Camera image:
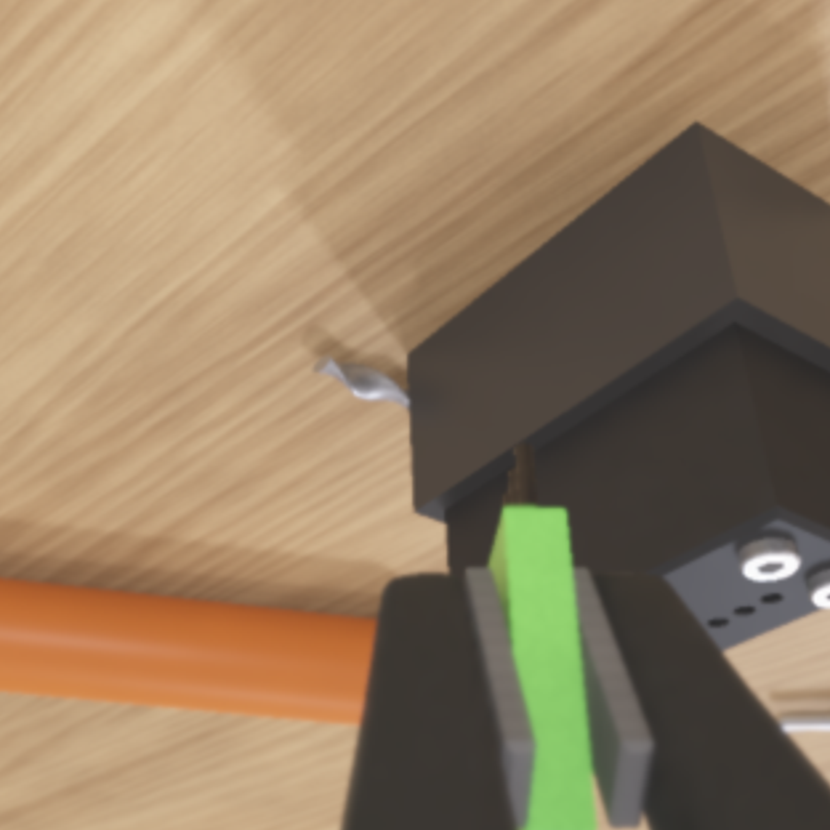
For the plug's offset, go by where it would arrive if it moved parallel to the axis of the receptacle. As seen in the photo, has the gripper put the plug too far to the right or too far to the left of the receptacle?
It has put it too far to the left.
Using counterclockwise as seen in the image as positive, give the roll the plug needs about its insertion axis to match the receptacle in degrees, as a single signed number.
-34
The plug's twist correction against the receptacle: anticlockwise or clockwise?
The twist correction is clockwise.
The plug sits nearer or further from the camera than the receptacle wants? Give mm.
Nearer, 41 mm.
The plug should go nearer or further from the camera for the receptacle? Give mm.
Further, 41 mm.
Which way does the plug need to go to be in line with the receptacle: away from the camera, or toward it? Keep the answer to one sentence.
It needs to go away from the camera.
